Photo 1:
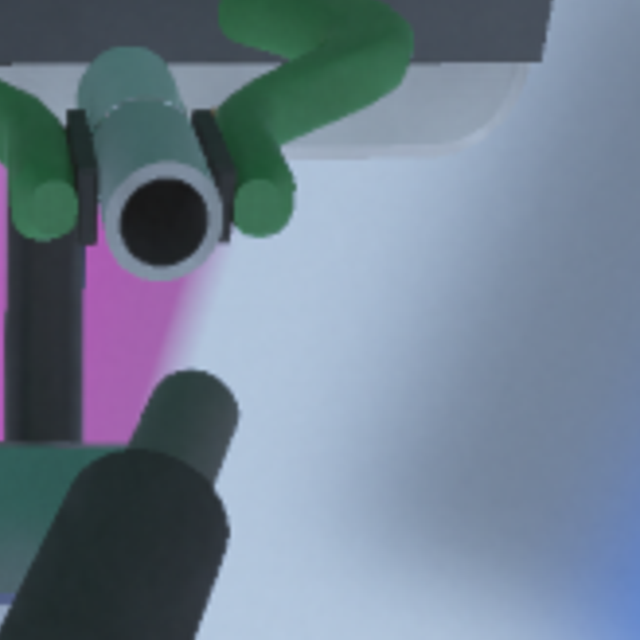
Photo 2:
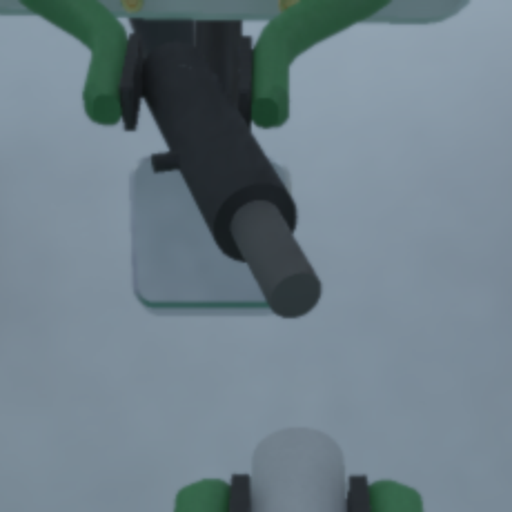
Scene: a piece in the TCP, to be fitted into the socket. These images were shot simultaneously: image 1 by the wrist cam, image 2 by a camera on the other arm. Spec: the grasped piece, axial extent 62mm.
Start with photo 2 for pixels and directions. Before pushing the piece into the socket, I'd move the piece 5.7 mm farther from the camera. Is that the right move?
Not yet. Tilt the piece's back end 18° right and 5° farther from the camera, pivoting on its leading end. Then make that move, and push it straight in.
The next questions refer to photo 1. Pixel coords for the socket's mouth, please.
[163, 223]
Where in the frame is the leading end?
[194, 409]
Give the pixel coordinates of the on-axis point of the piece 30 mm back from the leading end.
[104, 623]
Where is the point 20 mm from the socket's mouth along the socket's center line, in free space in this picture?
[190, 311]
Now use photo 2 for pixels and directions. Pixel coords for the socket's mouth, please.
[297, 462]
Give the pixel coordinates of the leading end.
[296, 296]
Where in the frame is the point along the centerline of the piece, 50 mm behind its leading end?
[194, 114]
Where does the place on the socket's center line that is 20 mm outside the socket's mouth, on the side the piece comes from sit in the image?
[296, 360]
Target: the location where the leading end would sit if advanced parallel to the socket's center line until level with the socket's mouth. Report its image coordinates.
[298, 424]
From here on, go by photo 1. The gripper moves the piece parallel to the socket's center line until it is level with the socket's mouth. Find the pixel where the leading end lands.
[160, 284]
